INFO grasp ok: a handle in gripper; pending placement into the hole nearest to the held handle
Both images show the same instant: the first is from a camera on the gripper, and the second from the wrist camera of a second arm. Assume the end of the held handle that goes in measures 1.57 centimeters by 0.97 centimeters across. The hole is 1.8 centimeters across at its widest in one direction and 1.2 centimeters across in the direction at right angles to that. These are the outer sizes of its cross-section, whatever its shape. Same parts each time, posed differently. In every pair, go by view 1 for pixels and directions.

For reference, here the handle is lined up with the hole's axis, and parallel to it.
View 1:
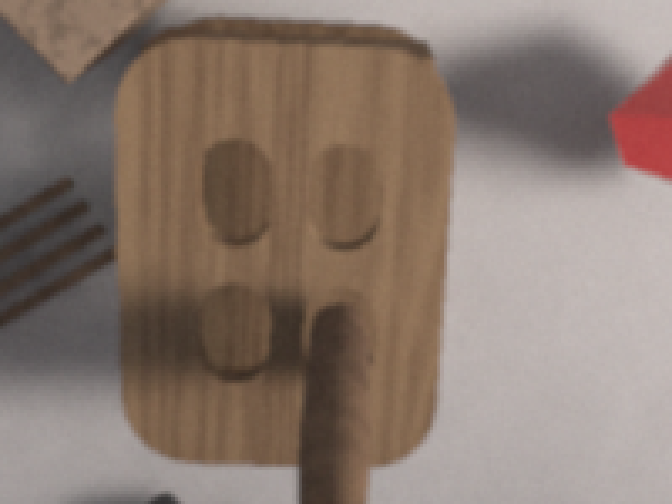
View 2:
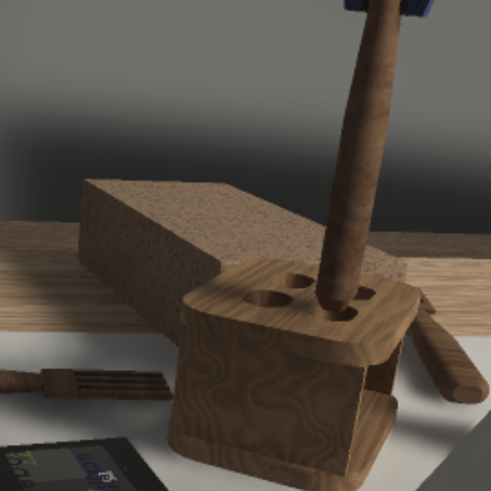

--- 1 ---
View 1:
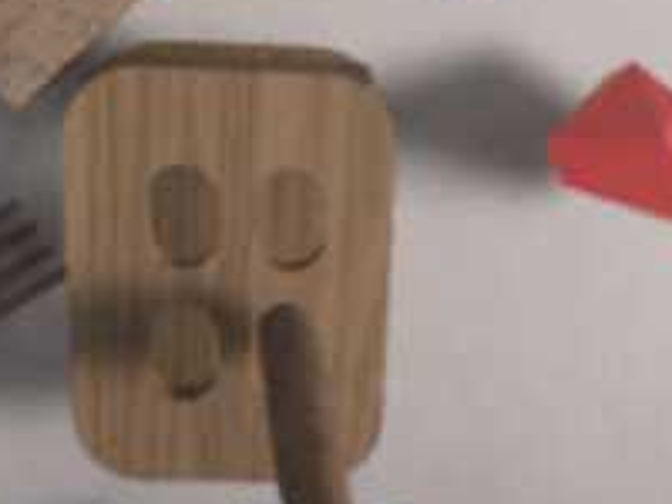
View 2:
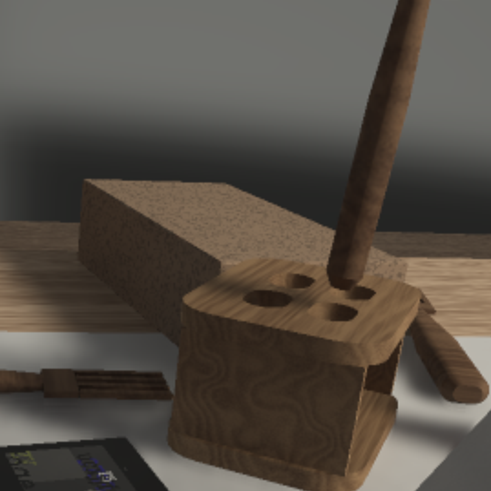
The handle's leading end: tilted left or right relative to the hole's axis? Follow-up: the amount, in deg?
4° left
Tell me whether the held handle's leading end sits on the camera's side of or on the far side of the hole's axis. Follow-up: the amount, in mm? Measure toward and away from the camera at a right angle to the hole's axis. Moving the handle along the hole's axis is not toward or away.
5 mm to the camera's side
